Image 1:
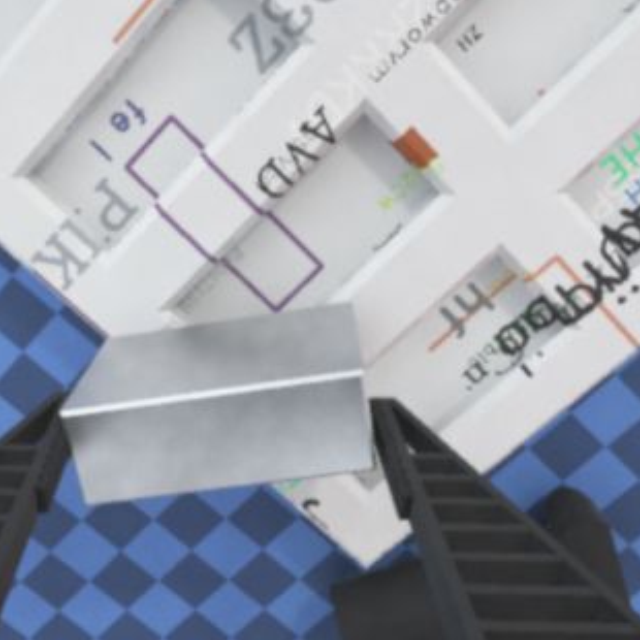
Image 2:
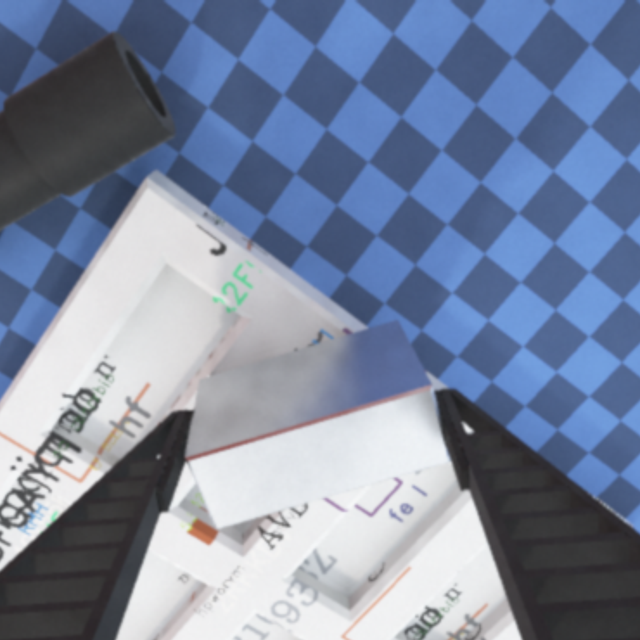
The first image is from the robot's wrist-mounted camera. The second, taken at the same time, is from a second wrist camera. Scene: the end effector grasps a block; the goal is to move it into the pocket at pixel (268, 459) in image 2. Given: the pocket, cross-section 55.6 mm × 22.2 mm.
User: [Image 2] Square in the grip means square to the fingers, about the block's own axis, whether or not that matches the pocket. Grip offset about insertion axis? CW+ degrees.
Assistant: -11°
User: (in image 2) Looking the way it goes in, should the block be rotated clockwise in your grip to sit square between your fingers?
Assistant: Yes
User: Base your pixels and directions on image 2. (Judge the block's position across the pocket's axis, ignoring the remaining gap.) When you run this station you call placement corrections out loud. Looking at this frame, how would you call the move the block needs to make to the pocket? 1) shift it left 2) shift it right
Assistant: 1
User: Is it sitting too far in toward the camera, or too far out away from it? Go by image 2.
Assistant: Too far in toward the camera
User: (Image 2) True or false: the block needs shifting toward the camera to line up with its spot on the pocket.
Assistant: False
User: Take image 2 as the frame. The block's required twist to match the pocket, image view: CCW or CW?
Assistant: CCW
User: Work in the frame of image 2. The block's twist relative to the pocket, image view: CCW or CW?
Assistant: CW
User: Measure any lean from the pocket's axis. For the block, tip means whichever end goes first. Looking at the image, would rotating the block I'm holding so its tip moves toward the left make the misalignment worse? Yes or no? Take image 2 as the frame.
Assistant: Yes
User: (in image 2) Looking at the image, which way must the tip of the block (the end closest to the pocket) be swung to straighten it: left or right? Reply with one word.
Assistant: right
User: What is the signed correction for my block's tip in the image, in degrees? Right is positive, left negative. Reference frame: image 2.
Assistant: 2°
